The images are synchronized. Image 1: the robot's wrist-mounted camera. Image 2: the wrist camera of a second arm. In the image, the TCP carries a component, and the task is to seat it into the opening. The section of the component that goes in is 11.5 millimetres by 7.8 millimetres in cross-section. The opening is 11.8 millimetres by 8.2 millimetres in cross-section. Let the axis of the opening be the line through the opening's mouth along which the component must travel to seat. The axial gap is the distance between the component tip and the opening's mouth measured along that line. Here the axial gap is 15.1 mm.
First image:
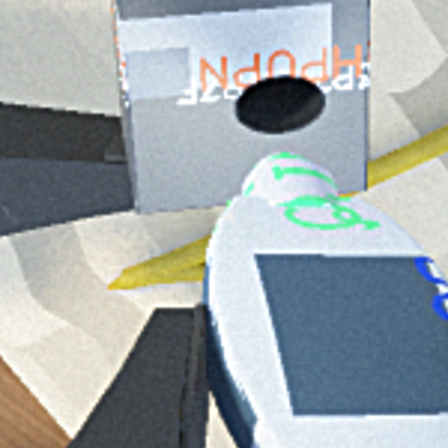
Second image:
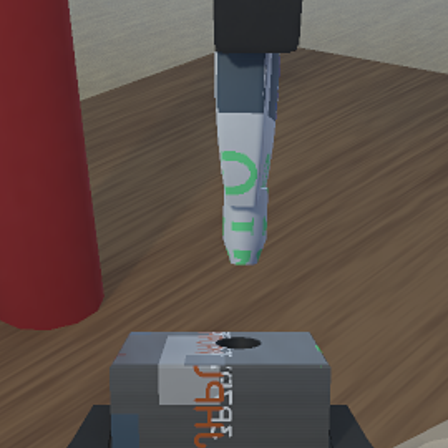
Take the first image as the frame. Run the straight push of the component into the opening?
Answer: No. Turn the component 7° counterclockwise, as seen from its back end. Move the component 2.2 mm right. Then guide it straight in.
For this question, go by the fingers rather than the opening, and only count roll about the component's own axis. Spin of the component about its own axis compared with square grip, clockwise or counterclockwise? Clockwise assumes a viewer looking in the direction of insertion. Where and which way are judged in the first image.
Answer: clockwise
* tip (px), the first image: [283, 169]
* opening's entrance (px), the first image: [280, 105]
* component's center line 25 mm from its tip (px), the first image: [318, 285]
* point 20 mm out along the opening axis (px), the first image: [306, 182]
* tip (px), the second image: [244, 262]
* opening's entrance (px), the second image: [238, 342]
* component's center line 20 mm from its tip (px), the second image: [247, 147]
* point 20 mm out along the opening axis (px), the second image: [239, 234]
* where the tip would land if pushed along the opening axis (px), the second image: [243, 344]
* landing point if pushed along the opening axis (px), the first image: [265, 112]
